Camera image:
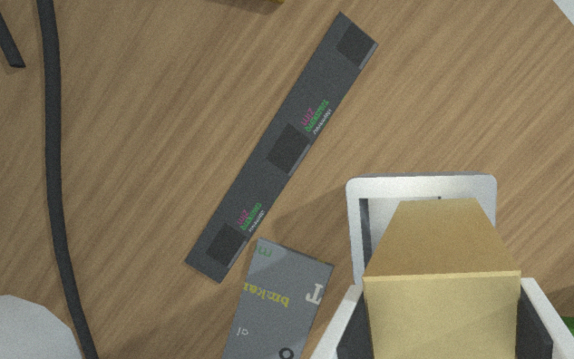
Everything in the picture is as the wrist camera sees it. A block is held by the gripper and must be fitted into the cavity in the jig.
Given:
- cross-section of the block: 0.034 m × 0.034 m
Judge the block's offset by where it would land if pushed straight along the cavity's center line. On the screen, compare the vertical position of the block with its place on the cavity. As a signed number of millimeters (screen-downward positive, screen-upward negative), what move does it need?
+1.8 mm
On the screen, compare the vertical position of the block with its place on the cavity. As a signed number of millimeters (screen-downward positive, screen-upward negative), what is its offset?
-1.8 mm
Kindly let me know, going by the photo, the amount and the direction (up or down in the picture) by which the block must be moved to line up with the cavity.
Down, 1.8 mm
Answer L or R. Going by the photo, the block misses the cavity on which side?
R
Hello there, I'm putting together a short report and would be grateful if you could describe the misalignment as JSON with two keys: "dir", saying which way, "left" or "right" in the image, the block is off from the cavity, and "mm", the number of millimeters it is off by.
{"dir": "right", "mm": 17.8}
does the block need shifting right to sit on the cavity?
no
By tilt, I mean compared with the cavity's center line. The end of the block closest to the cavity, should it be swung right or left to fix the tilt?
It should be swung left.
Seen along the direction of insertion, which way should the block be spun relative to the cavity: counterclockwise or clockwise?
It should be spun clockwise.
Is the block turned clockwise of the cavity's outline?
No.
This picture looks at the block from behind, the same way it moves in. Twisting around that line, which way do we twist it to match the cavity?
Clockwise.
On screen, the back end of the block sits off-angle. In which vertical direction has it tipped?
Down
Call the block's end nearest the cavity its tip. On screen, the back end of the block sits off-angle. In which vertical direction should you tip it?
Up
